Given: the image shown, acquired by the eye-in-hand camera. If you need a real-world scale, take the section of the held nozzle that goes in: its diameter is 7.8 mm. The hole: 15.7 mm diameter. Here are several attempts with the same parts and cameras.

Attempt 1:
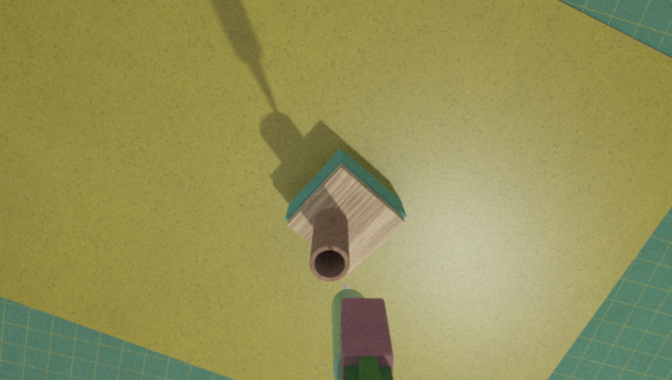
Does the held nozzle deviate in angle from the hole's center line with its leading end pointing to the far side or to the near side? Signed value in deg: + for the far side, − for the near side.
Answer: 17.9

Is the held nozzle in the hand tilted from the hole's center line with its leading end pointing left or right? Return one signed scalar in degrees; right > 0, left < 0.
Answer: -1.1
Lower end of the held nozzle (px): [345, 284]
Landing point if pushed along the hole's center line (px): [344, 269]

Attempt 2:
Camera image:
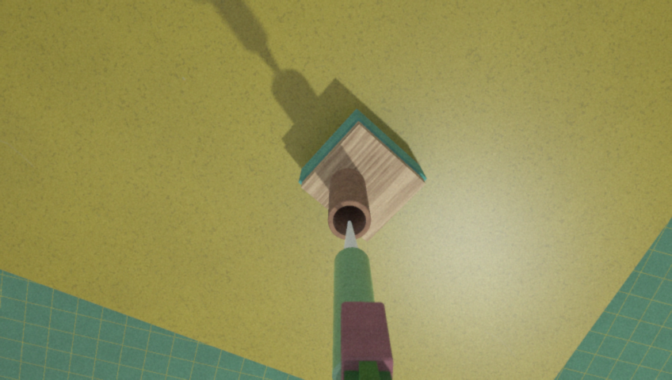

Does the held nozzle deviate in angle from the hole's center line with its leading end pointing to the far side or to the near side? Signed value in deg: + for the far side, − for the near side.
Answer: 0.0

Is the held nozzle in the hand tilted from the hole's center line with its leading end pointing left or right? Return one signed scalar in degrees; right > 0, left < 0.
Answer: 0.0
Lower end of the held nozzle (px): [349, 222]
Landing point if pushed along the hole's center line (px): [349, 220]

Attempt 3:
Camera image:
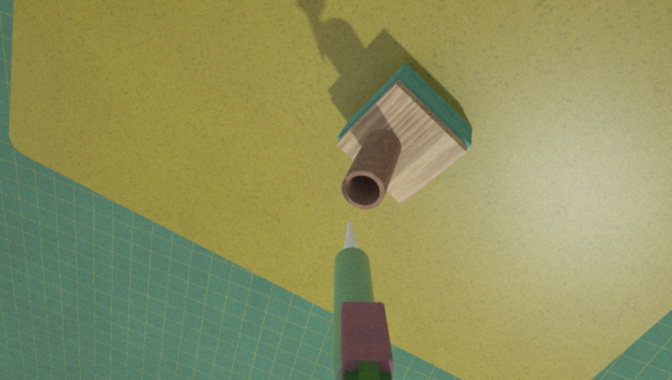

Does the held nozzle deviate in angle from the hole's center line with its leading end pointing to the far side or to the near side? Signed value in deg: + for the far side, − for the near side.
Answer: 13.8

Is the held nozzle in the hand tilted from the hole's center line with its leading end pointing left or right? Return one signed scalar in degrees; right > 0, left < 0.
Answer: -10.4
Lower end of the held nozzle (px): [349, 222]
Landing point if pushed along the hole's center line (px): [352, 217]

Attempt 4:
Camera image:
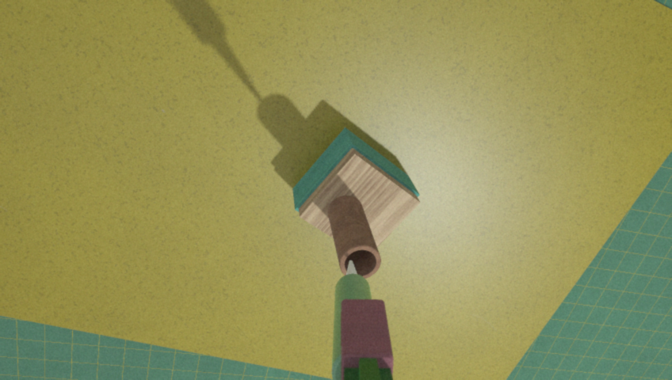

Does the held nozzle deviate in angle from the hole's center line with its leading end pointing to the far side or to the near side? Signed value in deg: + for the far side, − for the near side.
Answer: 20.8

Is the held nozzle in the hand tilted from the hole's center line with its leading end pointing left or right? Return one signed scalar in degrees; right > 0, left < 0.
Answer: 2.8
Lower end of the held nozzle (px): [350, 261]
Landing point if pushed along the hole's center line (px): [350, 258]

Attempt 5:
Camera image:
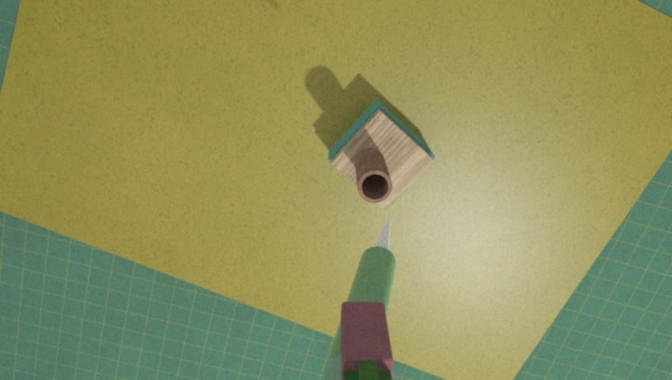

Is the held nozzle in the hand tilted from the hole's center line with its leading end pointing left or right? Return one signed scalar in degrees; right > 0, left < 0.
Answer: 11.0
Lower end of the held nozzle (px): [388, 221]
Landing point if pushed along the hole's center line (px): [378, 178]

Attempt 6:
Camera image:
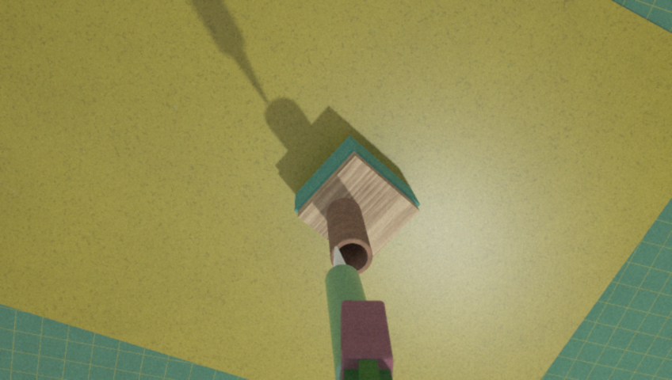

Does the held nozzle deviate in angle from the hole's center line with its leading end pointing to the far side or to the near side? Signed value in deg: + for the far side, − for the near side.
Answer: 9.0

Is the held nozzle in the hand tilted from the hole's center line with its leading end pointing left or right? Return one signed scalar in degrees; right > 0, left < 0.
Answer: -1.6
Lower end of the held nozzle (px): [336, 247]
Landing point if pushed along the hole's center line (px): [335, 246]

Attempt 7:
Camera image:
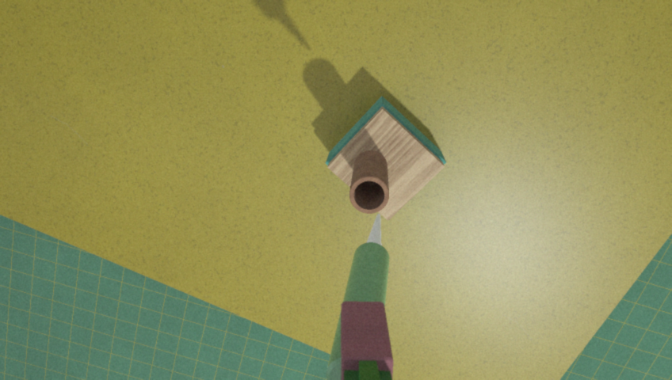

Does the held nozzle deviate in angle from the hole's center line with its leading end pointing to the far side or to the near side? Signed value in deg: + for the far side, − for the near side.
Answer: -2.4

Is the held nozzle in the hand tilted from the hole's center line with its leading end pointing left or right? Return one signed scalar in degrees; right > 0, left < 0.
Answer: 3.9
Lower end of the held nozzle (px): [378, 215]
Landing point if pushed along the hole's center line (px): [378, 196]

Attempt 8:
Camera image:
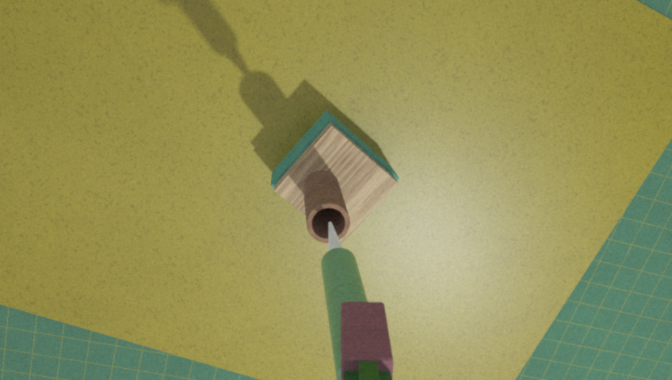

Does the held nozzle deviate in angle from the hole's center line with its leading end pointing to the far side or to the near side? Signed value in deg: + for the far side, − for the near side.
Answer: 0.1

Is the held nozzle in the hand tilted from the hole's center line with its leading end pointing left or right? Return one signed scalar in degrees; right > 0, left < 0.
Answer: 0.0
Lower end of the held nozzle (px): [330, 223]
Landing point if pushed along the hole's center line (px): [330, 222]
